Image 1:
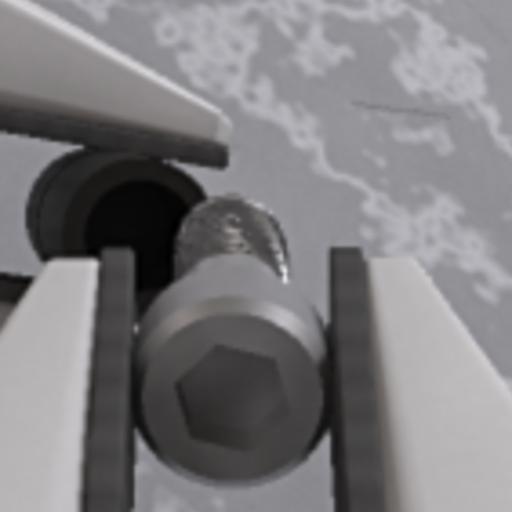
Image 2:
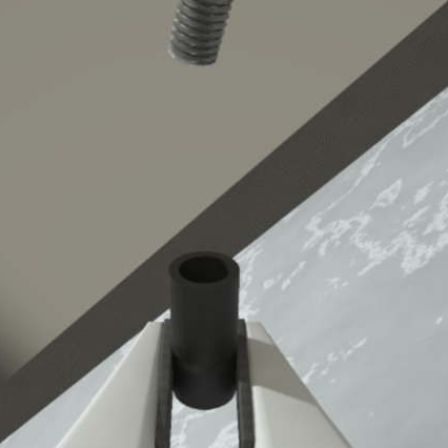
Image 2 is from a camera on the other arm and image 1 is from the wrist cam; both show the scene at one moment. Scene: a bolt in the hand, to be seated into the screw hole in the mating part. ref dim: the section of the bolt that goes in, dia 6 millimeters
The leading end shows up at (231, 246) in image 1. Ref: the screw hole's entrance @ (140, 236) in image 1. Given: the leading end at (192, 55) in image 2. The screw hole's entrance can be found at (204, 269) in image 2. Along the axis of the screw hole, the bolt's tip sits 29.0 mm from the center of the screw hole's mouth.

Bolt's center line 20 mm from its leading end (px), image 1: (232, 376)
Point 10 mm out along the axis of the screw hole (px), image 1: (165, 246)
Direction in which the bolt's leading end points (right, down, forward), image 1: [-0.01, -0.35, 0.94]
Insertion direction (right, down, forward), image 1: [-0.19, -0.12, 0.97]
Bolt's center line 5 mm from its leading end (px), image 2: (202, 13)
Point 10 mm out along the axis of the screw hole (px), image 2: (204, 205)
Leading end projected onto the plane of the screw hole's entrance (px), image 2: (194, 268)
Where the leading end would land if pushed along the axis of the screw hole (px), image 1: (148, 216)

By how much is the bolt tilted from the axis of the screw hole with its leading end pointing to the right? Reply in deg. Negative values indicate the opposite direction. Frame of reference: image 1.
10

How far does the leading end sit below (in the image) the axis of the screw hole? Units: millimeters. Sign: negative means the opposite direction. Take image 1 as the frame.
-1

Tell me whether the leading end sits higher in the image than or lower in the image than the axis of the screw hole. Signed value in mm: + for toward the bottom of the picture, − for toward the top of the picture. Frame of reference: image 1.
-1

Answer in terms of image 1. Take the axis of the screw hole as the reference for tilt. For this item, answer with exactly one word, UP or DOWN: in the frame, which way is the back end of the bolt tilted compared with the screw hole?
DOWN

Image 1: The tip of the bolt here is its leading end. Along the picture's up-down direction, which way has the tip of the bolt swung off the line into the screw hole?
Upward
